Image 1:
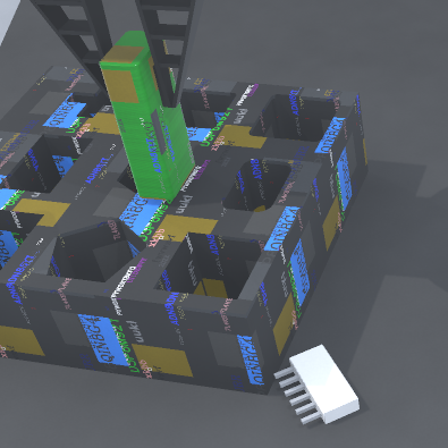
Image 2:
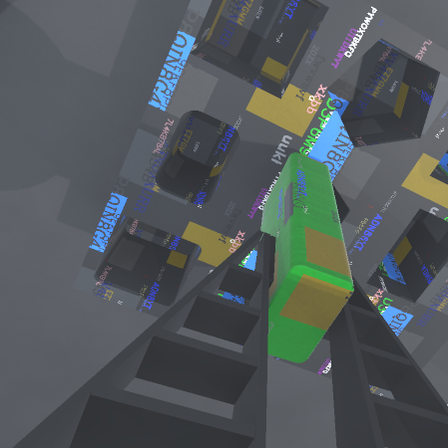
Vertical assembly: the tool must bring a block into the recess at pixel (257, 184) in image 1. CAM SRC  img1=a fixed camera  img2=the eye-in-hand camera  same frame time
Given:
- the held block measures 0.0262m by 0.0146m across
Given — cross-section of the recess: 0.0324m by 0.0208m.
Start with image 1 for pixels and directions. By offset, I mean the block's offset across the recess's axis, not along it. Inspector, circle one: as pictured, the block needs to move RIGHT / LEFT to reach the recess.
Right

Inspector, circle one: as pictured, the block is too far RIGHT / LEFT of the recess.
Left

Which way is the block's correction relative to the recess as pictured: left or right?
Right

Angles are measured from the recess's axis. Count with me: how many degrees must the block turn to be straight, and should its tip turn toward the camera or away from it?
2.7 degrees, away from the camera.

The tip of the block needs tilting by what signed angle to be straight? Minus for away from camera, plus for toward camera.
-2.7°

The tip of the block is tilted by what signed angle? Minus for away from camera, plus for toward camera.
+2.7°

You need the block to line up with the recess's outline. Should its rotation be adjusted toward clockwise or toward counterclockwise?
It should be adjusted toward clockwise.

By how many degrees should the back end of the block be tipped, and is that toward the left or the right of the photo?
1.5°, toward the left.

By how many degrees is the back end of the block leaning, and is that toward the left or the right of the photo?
1.5°, toward the right.

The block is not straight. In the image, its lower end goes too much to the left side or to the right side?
left

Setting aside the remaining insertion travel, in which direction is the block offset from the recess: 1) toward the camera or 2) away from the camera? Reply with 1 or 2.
2

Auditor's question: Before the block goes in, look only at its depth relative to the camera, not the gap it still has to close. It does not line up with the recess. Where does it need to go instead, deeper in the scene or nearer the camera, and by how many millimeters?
Nearer the camera, 12.3 mm

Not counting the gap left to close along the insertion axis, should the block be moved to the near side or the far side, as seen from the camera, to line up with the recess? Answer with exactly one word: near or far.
near
